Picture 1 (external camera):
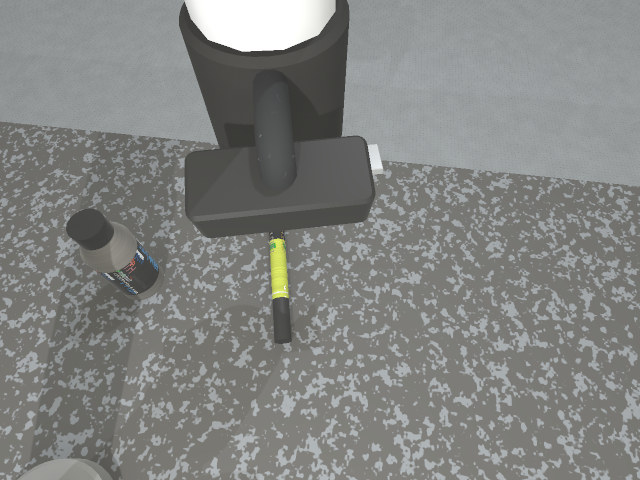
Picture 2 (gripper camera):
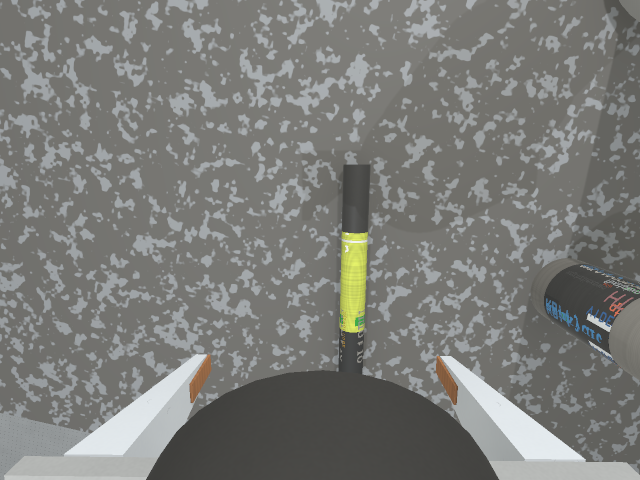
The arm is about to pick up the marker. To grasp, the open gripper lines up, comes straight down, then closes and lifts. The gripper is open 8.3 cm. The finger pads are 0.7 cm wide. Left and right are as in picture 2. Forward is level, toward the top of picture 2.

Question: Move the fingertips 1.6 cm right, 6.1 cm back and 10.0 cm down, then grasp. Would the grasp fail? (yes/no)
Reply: no

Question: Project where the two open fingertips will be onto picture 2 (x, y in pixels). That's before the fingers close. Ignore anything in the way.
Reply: (284, 368) and (409, 369)

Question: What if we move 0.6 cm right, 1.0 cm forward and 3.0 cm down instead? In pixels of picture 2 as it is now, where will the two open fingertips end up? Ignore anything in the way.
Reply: (242, 307) and (429, 309)

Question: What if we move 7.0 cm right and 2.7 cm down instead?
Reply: (388, 331) and (578, 332)

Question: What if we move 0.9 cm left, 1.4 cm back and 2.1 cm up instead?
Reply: (164, 435) and (424, 438)

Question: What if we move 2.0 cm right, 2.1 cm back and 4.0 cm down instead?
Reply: (278, 359) and (449, 360)

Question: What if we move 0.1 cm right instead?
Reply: (214, 362) and (439, 363)

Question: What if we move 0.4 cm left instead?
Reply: (199, 362) and (424, 363)
